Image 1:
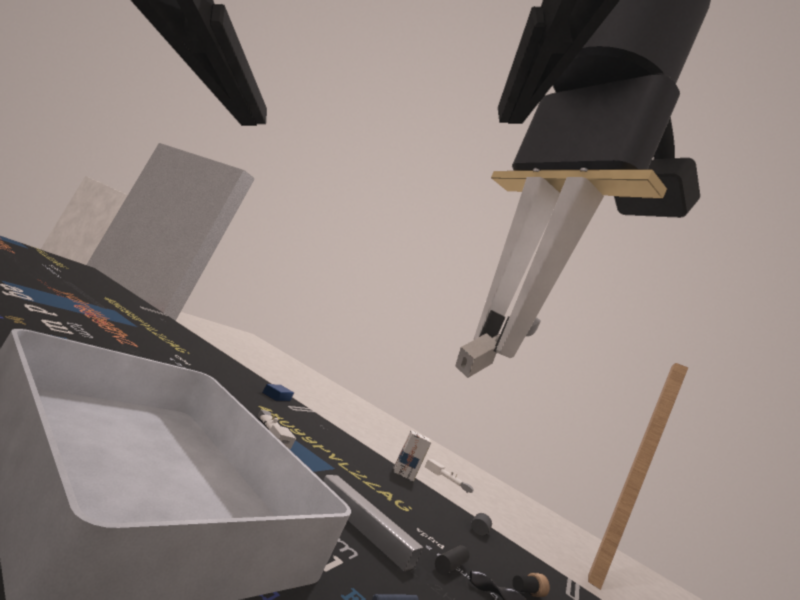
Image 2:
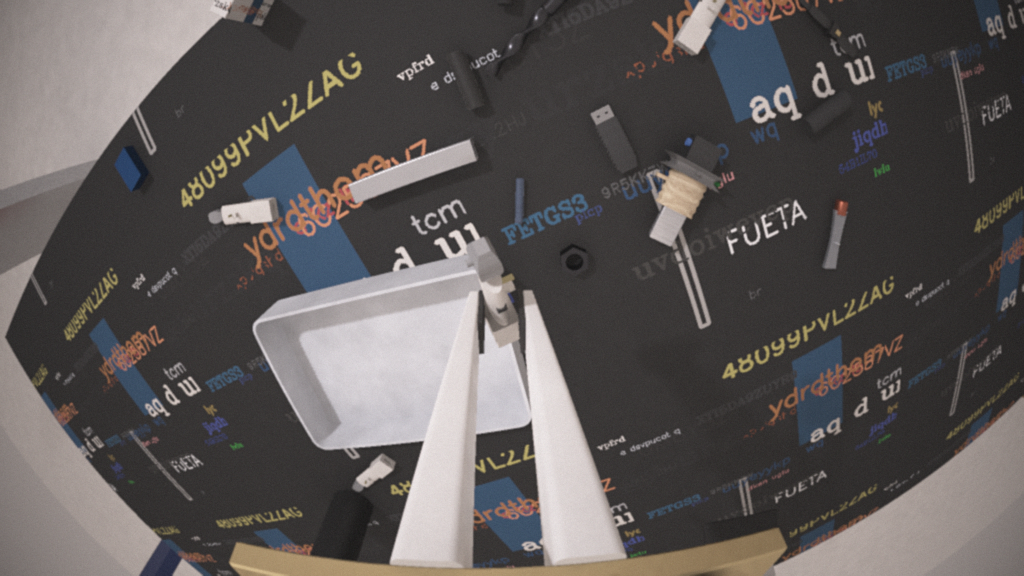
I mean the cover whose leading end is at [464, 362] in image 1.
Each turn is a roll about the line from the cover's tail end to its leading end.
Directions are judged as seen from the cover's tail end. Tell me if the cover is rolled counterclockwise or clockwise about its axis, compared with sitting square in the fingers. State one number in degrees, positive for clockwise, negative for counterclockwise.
-23.1
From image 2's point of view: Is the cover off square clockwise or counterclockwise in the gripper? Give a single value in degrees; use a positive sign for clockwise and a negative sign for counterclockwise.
-23.1
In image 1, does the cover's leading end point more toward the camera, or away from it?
Toward
